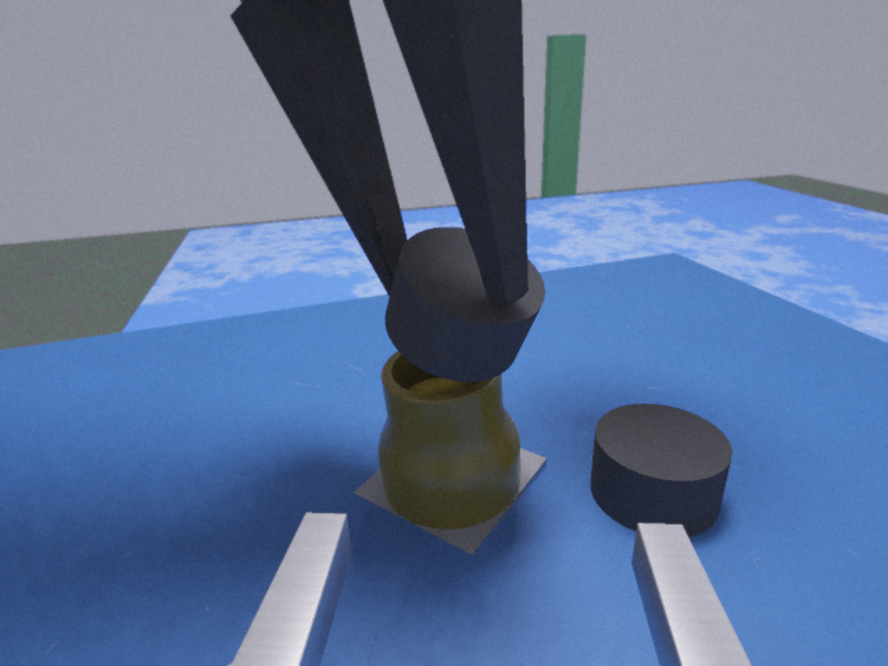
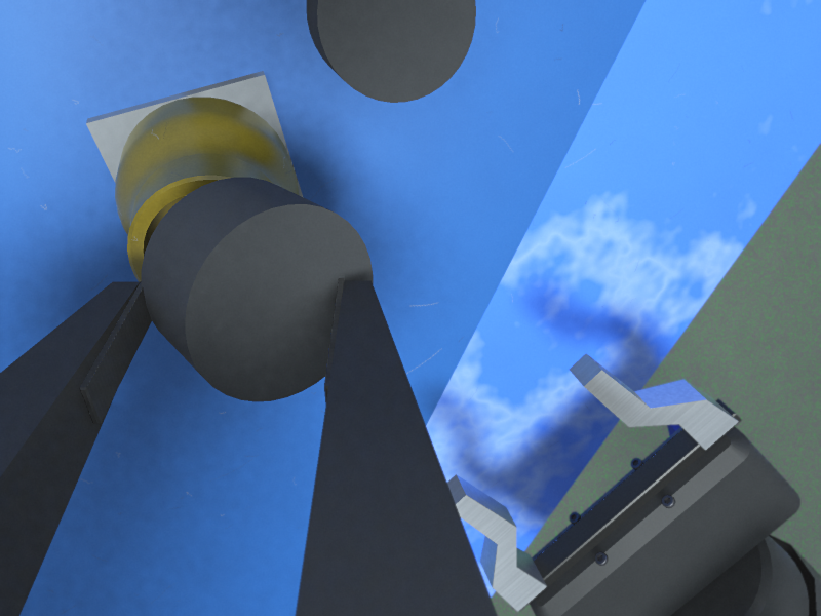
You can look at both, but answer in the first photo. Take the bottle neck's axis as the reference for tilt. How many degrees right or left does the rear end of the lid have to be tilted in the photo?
18.2° left.
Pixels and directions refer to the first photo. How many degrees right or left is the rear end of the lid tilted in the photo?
18.2° right.
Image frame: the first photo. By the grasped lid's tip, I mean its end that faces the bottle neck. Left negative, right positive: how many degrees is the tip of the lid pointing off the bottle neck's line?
-18.2°
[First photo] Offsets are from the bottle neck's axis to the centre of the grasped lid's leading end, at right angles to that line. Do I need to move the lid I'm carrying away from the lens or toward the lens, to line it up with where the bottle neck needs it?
I need to move it away from the lens.
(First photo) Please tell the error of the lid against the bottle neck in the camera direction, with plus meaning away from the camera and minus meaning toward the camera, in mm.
-2.6 mm
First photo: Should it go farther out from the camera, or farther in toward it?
Farther out from the camera, 2.6 mm.
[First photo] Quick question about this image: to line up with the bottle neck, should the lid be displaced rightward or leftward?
It should be displaced leftward.
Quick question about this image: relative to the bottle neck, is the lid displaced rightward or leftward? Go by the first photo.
It's displaced rightward.
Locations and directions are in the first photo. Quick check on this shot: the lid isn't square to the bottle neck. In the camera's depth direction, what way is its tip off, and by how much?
Away from the camera, 15.7°
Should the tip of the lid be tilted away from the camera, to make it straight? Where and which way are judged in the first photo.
No
